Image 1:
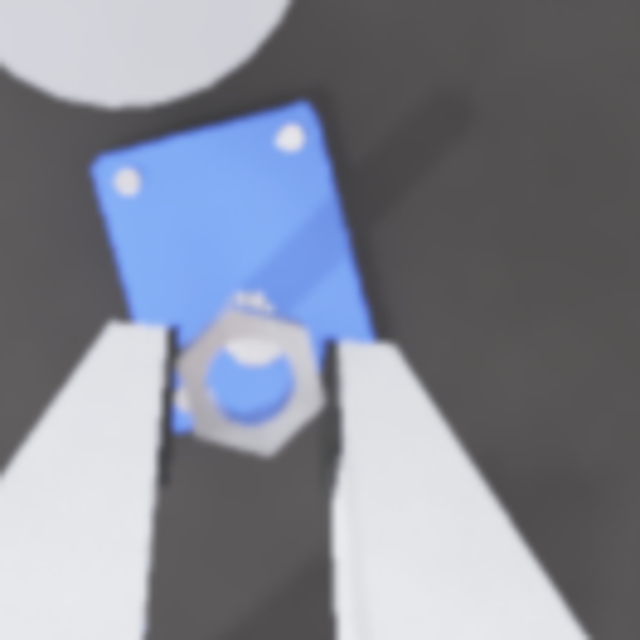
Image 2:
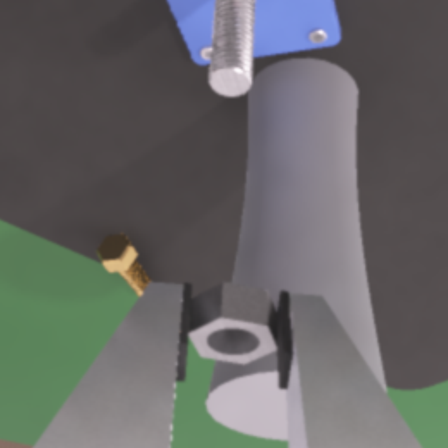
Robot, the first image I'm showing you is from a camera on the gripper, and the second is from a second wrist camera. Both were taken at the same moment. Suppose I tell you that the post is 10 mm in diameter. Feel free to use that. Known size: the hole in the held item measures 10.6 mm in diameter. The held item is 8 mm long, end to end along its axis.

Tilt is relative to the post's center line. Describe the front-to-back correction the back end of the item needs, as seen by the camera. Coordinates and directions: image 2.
Leaning away from the camera

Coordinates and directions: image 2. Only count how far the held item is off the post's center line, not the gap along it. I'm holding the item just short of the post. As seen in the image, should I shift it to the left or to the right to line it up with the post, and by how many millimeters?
To the left, 3.7 mm

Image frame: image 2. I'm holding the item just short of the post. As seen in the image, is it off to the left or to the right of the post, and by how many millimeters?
To the right, 3.7 mm

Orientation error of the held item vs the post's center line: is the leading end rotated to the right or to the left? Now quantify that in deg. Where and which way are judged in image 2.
left, 0.2 deg
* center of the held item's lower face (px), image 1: (248, 370)
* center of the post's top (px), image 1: (256, 336)
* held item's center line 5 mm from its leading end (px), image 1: (249, 377)
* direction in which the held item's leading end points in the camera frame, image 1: [-0.05, -0.19, 0.98]
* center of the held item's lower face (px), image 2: (234, 305)
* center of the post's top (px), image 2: (230, 83)
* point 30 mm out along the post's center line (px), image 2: (223, 191)
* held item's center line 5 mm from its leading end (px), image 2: (233, 326)
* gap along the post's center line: 57.4 mm
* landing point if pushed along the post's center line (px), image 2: (246, 85)
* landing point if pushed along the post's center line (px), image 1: (233, 333)
